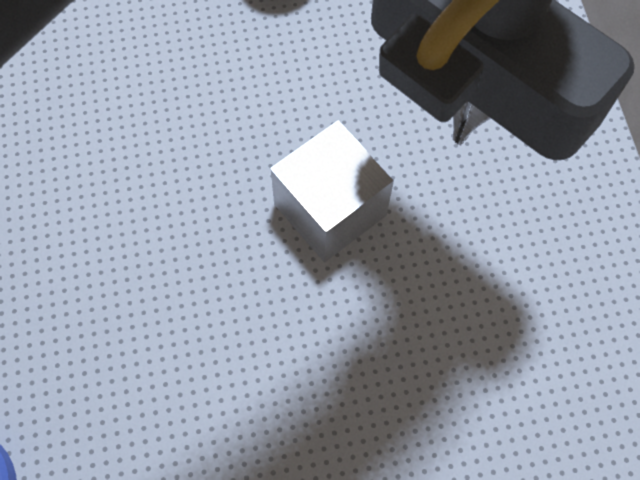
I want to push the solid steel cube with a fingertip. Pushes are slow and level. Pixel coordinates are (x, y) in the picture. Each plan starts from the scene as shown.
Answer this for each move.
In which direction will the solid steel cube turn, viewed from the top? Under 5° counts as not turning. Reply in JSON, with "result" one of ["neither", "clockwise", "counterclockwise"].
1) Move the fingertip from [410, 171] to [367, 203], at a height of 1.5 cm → {"result": "clockwise"}
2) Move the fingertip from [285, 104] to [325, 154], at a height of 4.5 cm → {"result": "clockwise"}
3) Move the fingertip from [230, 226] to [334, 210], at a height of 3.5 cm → {"result": "counterclockwise"}
